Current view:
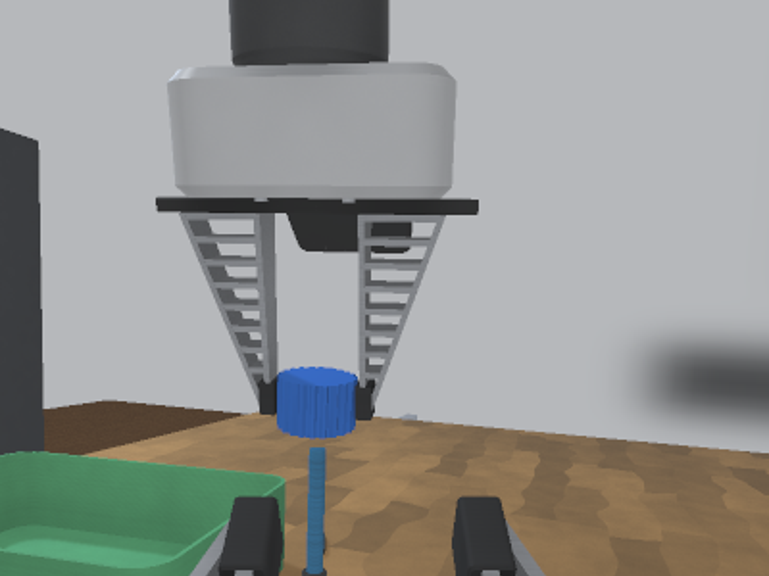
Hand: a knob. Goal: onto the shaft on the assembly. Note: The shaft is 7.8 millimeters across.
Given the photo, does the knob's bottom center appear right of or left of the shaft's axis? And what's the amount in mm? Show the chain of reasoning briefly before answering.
Bottom at (316, 425), shaft at (317, 448)
Gap along the axis ≈ 11.7 mm
Pushed straight on, it lands at (315, 450)
Its miss has a component of 2.1 px left
Scale that way ≈ 2.19 px/mm
Offset = 2.1 / 2.19 = 1.0 mm
=> left, 1.0 mm

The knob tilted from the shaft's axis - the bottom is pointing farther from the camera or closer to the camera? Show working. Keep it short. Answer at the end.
If it were straight, the knob would be seen about 80° from end-on
It's seen about 71° from end-on
Its top leans 80 - 71 = 9° closer to the camera, so its bottom points farther from the camera
=> farther
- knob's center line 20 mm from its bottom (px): (317, 382)
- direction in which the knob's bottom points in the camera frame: [-0.05, 0.97, 0.25]
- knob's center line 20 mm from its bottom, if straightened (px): (317, 381)
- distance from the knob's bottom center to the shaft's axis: 4.5 mm
